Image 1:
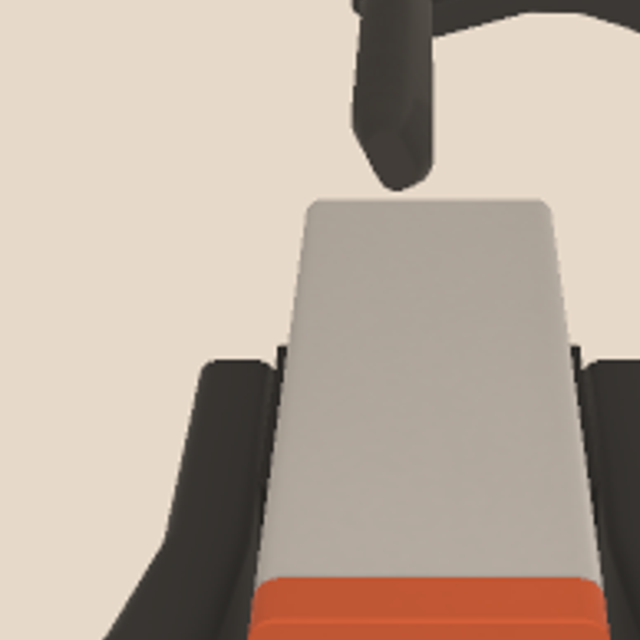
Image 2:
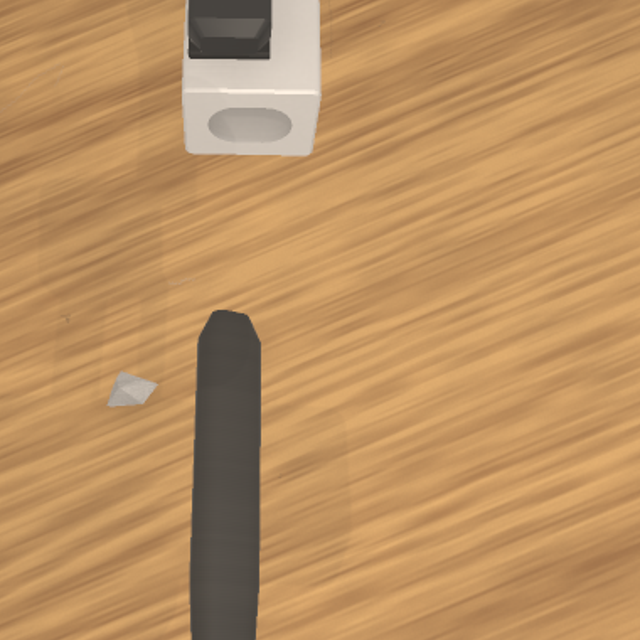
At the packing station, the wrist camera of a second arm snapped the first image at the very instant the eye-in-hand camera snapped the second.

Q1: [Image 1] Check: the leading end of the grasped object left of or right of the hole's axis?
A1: left
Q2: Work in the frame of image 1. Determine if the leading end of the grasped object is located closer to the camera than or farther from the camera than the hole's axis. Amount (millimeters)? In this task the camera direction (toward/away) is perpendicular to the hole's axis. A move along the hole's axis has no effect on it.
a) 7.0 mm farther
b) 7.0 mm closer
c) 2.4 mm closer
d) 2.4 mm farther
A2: d
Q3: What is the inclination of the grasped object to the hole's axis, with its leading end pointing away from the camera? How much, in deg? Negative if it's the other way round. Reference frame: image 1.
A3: 0
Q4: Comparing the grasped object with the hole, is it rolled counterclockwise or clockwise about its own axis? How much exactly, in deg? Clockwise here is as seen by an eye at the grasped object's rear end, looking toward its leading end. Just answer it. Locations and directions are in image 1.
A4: clockwise, 25°
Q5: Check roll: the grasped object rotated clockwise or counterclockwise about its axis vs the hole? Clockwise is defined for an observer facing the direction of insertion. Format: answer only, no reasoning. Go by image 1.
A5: clockwise
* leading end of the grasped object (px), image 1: (391, 161)
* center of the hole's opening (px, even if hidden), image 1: (428, 332)
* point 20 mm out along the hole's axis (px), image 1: (428, 189)
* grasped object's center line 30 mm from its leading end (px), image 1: (397, 22)
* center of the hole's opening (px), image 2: (249, 125)
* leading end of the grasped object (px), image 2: (230, 315)
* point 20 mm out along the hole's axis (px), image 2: (248, 246)
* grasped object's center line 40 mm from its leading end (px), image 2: (224, 611)
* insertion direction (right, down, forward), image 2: [0.02, -0.94, 0.35]
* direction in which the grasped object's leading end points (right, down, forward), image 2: [0.02, -0.94, 0.35]
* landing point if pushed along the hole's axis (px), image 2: (234, 137)
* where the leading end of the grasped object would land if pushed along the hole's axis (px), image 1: (382, 364)
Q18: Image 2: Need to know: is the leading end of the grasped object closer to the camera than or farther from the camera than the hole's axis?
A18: farther
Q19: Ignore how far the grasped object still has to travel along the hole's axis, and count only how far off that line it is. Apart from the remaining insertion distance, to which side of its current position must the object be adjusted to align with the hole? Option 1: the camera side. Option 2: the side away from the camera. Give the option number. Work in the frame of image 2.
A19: 1
